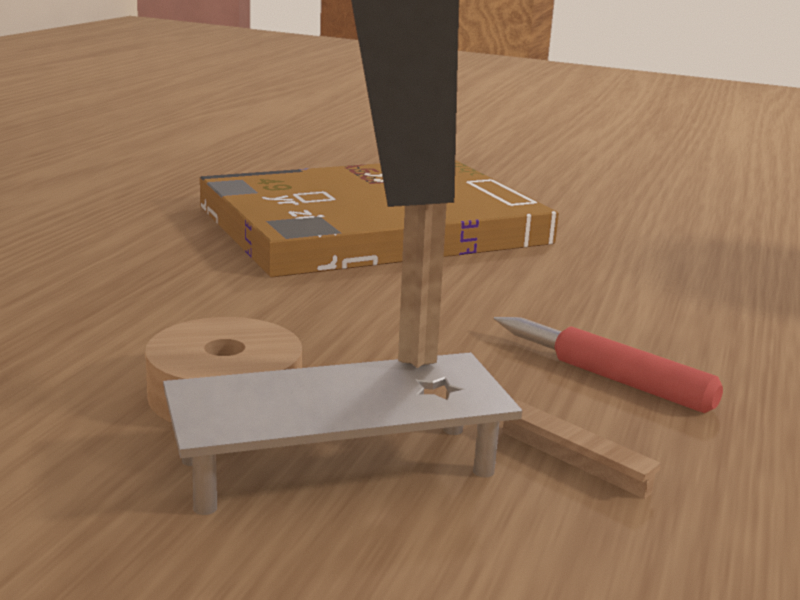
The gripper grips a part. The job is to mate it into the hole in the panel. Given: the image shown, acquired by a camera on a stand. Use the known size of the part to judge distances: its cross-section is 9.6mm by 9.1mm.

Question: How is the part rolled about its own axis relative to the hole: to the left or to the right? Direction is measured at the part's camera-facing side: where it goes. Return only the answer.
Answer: left
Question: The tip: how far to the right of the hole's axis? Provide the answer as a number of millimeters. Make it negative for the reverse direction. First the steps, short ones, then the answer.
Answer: Tip at (417, 361), hole at (438, 387)
Gap along the axis ≈ 0.2 mm
Pushed straight in, it lands at (417, 362)
Its miss has a component of 22.5 px to the left
Scale that way ≈ 4.17 px/mm
Offset = 22.5 / 4.17 = 5.4 mm
So: -5.4
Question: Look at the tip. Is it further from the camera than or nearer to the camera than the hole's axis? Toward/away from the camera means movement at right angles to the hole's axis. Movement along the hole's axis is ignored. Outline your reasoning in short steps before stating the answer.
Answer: Tip at (417, 361), hole at (438, 387)
Gap along the axis ≈ 0.2 mm
Pushed straight in, it lands at (417, 362)
Its miss has a component of 24.3 px further from the camera
Scale that way ≈ 1.84 px/mm
Offset = 24.3 / 1.84 = 13.2 mm
So: further
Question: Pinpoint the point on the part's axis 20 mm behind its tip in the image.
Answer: (421, 285)
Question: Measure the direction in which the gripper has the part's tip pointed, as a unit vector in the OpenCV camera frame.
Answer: [-0.04, 0.92, 0.38]
